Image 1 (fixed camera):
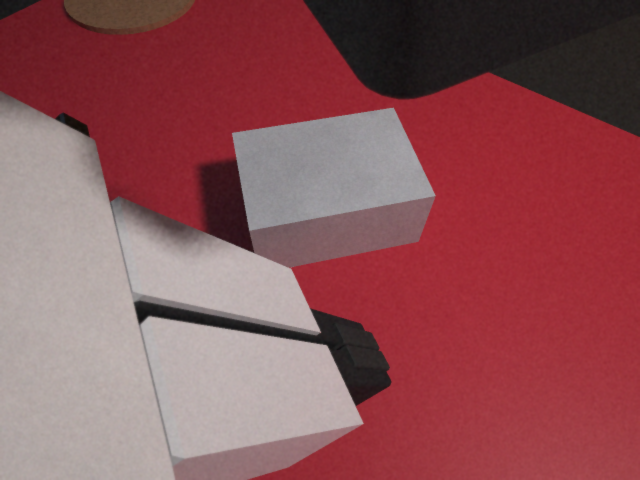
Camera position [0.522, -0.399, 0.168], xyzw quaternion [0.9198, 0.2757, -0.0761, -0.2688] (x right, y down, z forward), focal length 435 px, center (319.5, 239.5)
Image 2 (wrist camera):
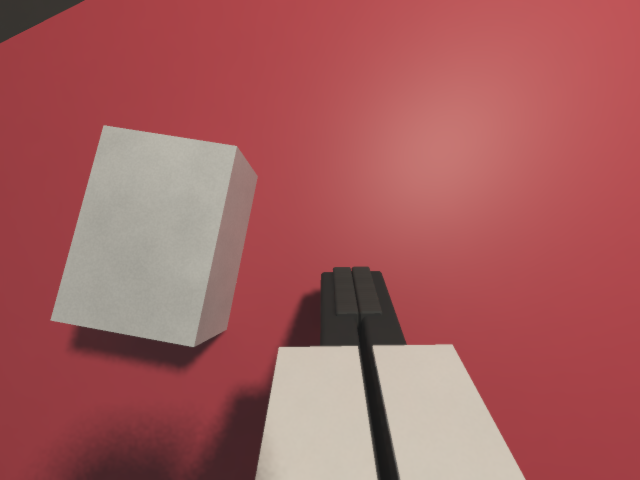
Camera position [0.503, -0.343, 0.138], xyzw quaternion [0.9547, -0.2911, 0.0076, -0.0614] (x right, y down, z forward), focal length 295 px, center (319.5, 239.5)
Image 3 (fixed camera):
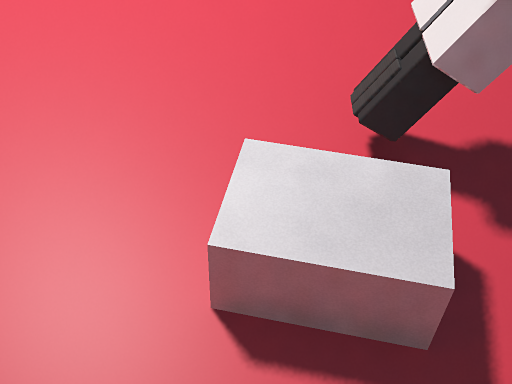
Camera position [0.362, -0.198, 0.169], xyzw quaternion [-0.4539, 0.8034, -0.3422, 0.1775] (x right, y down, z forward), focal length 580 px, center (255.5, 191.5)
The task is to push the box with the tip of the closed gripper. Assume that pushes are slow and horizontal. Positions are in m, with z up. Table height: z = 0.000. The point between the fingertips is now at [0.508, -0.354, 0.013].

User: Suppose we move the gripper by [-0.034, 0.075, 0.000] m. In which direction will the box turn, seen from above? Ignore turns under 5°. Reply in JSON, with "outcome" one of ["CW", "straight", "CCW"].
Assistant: {"outcome": "CCW"}

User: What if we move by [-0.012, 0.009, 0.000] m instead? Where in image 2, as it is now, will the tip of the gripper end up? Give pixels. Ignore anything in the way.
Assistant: [313, 288]

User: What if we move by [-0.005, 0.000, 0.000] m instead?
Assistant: [340, 298]

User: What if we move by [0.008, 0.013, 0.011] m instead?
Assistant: [350, 251]
